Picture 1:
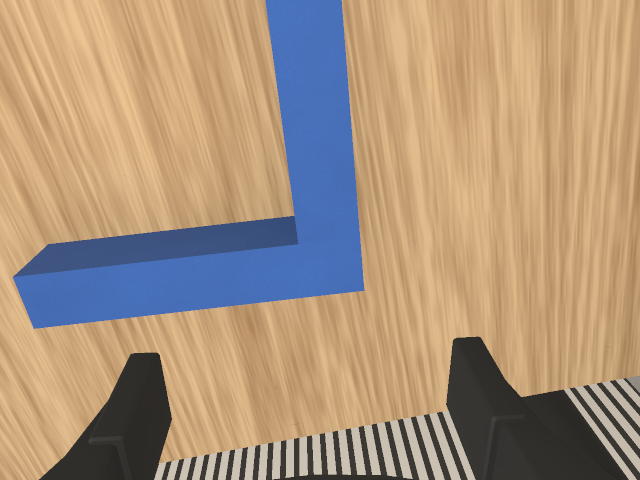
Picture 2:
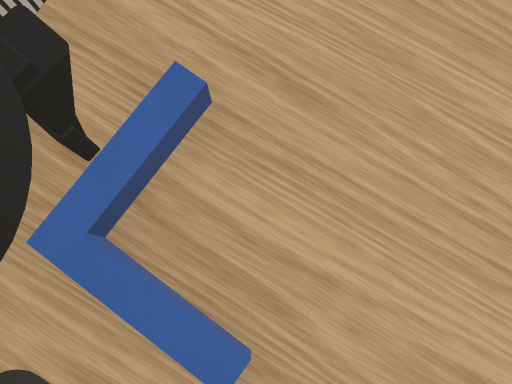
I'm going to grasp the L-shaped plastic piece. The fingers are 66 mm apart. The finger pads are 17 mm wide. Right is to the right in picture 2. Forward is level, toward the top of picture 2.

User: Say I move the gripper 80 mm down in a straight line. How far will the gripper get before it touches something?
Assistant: About 65 mm
